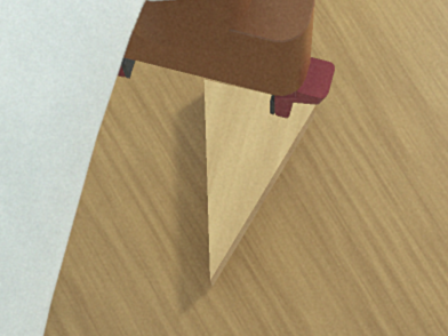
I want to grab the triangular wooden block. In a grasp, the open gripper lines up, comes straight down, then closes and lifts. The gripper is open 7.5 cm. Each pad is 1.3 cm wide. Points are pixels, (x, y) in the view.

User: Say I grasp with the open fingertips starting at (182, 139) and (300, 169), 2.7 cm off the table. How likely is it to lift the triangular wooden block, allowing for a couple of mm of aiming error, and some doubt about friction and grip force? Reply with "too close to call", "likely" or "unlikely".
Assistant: unlikely
